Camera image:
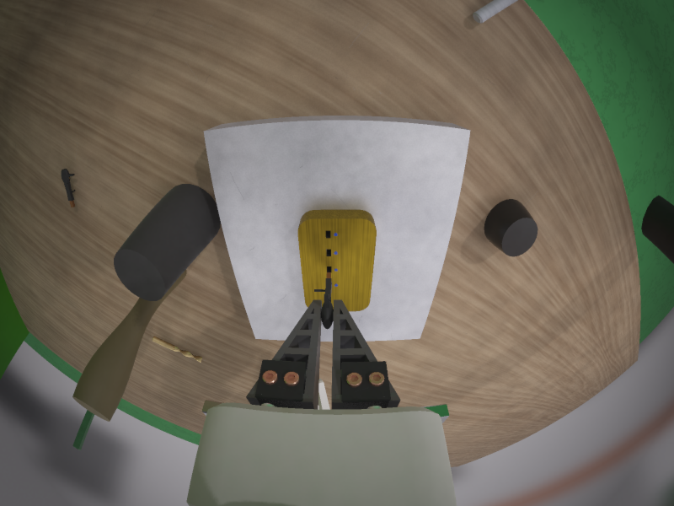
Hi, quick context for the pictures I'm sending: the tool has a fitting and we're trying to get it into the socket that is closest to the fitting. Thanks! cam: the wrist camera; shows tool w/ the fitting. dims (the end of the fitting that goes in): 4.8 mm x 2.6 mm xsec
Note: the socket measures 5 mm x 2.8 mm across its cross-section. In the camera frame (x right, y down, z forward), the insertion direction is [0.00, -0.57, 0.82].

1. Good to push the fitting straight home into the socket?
Yes. It's lined up and straight, so slide it straight in.

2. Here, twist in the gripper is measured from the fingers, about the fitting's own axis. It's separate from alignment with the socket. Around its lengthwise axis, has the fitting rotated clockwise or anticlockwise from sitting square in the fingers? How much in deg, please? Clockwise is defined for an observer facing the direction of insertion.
Hard to tell from this view: somewhere between 21 degrees clockwise and 18 degrees anticlockwise. I'd look again from closer, or from another side.
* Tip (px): (329, 275)
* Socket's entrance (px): (329, 269)
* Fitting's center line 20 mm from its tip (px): (328, 298)
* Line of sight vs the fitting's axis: 39 degrees
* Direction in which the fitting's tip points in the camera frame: [0.00, -0.57, 0.82]
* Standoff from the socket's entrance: 5.3 mm
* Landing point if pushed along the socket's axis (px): (329, 269)
